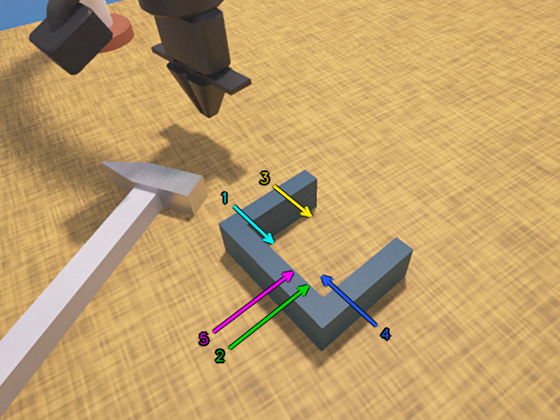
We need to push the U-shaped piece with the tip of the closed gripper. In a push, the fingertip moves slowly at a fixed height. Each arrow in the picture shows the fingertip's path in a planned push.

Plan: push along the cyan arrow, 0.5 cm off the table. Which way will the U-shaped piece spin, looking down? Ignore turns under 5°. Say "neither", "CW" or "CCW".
neither
